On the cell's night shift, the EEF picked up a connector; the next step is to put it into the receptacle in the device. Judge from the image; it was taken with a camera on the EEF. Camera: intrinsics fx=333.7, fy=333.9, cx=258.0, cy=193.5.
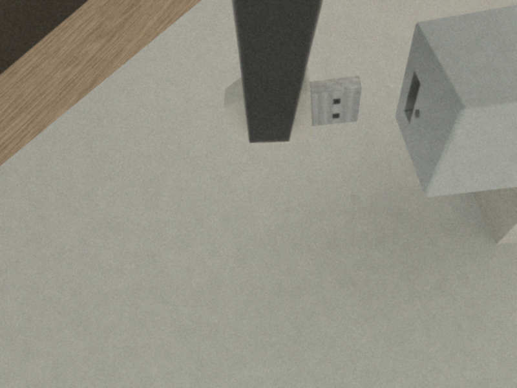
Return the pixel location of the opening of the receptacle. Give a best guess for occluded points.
[411, 98]
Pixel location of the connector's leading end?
[358, 99]
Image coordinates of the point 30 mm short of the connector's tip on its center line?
[242, 112]
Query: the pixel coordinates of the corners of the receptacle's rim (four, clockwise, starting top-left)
[414, 70], [420, 83], [409, 124], [404, 111]
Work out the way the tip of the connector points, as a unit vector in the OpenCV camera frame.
[0.99, -0.08, -0.15]
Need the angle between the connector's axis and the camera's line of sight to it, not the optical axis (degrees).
81°
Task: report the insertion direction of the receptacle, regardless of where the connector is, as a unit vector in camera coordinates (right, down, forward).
[0.99, -0.12, -0.12]
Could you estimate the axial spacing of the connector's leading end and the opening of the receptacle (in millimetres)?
11.7 mm
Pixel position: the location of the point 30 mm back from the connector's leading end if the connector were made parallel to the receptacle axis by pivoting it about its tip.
[242, 117]
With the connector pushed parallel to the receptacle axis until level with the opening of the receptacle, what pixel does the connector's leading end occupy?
[405, 92]
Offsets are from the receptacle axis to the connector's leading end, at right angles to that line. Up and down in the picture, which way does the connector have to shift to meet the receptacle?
Down
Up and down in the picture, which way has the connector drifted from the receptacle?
Up
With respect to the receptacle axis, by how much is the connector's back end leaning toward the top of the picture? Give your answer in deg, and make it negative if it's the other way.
2
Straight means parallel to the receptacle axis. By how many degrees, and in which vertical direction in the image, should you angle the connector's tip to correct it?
2° up
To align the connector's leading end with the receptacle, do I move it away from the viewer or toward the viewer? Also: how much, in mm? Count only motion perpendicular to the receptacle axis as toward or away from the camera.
Toward, 3.9 mm
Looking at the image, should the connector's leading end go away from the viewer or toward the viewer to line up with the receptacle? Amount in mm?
Toward, 3.9 mm
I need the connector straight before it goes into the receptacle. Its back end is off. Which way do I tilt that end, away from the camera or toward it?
Toward the camera.
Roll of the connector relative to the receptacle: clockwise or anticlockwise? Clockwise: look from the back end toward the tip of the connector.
Clockwise
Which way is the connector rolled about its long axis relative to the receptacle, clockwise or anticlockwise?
Clockwise
